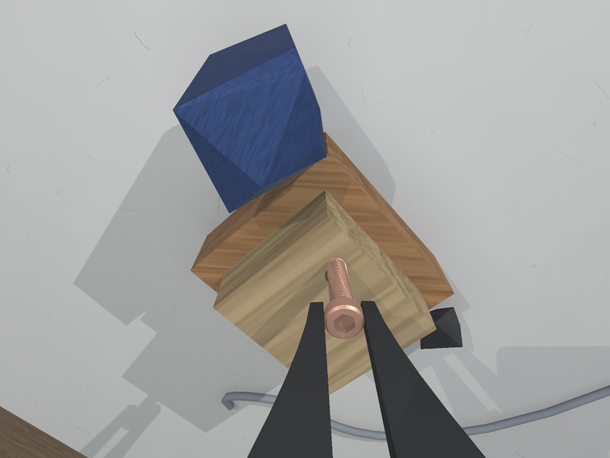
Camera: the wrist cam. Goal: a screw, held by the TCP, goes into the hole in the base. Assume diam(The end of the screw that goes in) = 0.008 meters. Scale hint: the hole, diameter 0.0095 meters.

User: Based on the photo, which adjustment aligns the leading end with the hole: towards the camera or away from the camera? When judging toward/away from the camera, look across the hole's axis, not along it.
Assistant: away
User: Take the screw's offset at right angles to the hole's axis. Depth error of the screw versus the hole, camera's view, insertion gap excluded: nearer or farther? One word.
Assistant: nearer
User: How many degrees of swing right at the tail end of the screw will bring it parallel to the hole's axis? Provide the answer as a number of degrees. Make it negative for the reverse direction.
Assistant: -1
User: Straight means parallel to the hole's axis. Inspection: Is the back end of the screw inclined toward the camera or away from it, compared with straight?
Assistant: The back end is inclined 5° toward the camera.
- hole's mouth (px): [336, 275]
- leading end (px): [336, 266]
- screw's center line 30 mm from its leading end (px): [342, 308]
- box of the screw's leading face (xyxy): [326, 257, 346, 275]
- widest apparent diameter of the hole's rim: 24 px
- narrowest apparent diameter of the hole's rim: 20 px
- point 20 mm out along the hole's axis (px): [340, 306]
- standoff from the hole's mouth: 1.4 mm
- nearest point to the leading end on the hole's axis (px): [337, 277]
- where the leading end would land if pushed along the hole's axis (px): [336, 264]
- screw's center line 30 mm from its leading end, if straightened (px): [342, 316]
